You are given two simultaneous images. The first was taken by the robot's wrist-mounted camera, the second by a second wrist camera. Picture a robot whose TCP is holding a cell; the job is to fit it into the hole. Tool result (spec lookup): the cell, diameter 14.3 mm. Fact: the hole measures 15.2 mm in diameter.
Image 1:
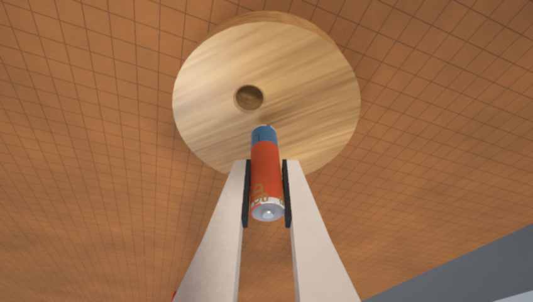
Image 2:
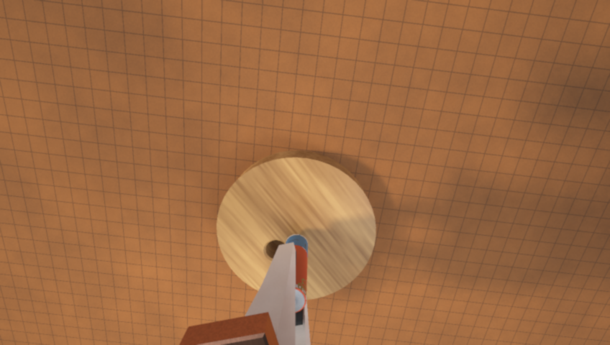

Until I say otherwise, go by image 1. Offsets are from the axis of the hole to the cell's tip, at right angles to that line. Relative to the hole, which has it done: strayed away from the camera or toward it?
away
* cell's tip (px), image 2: (296,244)
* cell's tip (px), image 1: (263,134)
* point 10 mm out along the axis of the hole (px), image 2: (274,259)
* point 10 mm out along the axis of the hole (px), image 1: (248,109)
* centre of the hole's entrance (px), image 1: (249,99)
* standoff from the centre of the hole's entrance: 9.0 mm
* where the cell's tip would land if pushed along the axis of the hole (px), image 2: (297,236)
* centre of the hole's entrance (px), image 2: (276,250)
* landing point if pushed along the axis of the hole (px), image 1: (263,124)
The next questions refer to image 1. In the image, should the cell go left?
Yes
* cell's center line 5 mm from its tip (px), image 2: (296,248)
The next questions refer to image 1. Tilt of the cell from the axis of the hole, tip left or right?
left
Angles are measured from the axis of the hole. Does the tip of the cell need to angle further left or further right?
Further right
